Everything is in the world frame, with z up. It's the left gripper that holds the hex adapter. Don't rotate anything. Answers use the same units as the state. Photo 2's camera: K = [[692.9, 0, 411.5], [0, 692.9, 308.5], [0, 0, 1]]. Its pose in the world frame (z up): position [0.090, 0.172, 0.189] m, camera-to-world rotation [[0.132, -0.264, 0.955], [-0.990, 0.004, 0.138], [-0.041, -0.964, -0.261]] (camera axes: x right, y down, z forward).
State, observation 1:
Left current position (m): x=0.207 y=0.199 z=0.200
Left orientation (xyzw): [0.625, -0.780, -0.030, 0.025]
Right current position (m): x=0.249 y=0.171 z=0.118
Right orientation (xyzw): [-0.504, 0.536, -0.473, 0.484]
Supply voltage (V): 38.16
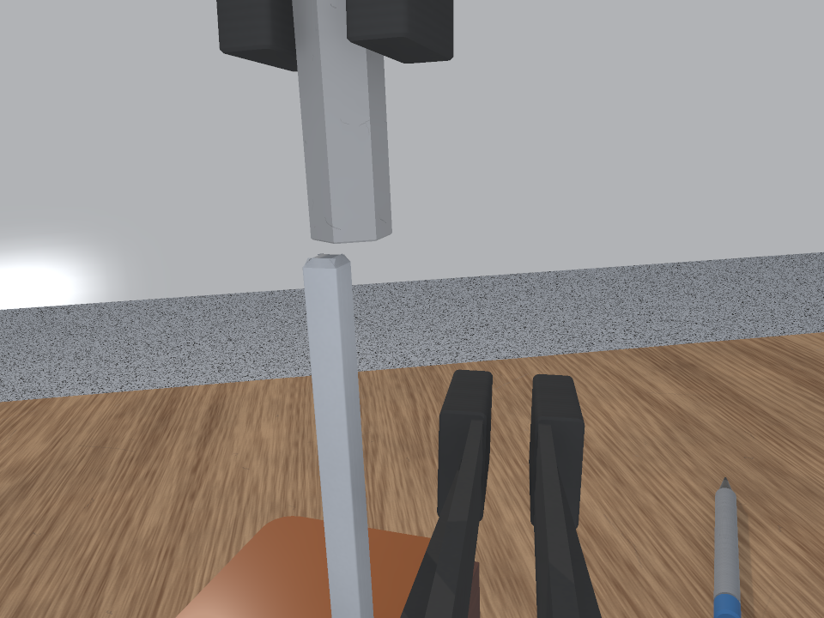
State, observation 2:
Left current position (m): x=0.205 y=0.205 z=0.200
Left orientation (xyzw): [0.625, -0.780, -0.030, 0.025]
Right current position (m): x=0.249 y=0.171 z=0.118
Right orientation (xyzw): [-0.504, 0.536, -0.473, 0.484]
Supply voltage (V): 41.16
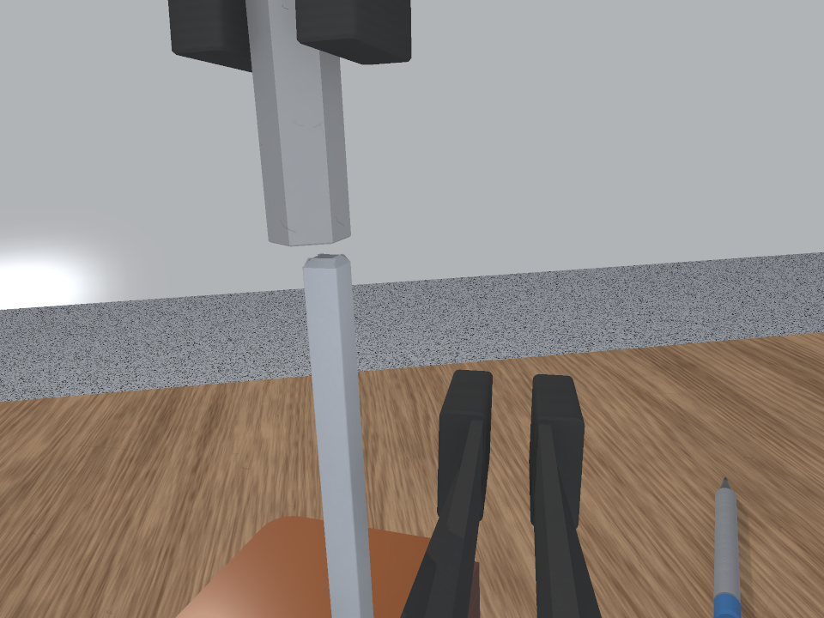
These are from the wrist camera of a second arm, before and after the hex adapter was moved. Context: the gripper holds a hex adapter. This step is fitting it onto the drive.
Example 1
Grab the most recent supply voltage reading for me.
41.16 V

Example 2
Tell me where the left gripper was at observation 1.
x=0.207 y=0.199 z=0.200

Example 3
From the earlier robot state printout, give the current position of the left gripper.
x=0.205 y=0.205 z=0.200

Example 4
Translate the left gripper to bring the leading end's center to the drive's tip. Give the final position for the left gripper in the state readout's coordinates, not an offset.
x=0.204 y=0.202 z=0.197
